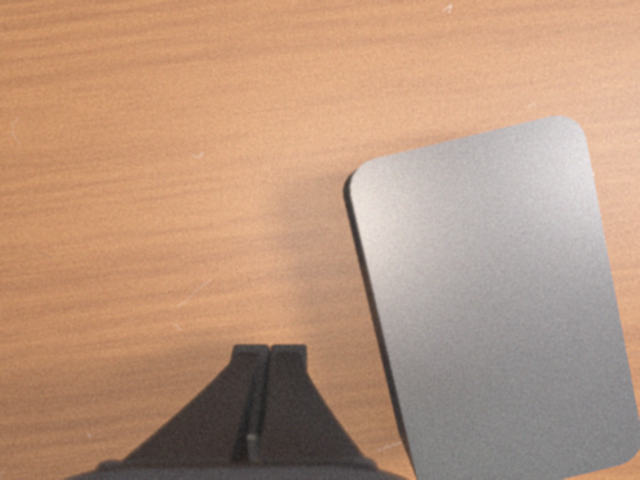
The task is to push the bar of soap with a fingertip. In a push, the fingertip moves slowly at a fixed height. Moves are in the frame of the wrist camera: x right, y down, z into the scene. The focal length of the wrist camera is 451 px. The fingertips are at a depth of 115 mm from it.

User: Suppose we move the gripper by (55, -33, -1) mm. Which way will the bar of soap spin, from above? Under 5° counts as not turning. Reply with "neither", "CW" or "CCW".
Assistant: CW
